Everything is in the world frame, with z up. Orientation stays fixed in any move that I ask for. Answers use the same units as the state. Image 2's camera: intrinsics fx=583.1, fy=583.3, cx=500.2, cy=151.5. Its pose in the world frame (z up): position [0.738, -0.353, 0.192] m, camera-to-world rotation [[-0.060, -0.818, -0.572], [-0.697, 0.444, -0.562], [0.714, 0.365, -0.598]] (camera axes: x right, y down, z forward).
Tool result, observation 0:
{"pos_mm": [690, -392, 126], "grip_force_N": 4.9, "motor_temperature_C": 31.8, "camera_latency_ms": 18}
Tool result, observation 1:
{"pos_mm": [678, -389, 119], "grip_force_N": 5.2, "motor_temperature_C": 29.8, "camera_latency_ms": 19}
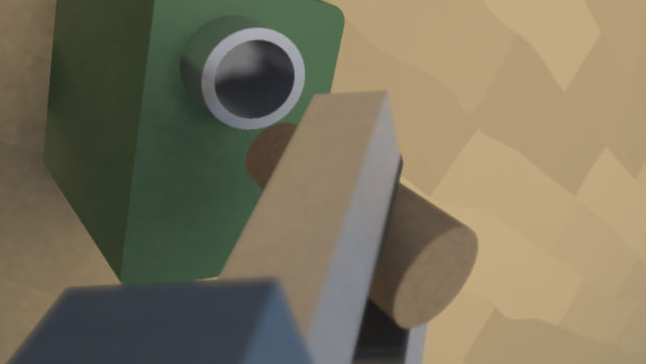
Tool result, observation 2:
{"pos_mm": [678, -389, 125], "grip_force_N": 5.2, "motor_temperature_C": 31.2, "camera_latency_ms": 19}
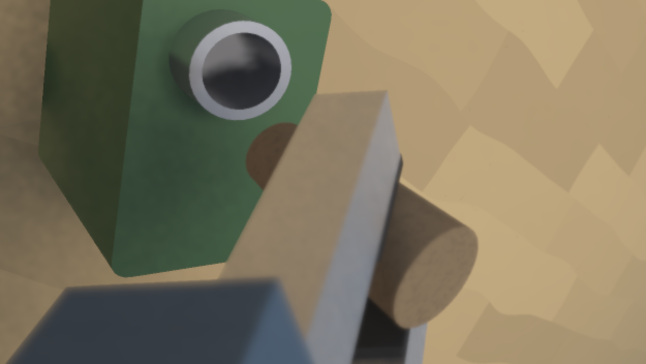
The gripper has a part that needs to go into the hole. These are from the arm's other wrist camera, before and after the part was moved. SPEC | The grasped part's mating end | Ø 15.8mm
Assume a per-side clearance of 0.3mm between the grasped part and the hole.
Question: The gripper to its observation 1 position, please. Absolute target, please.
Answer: [678, -389, 119]
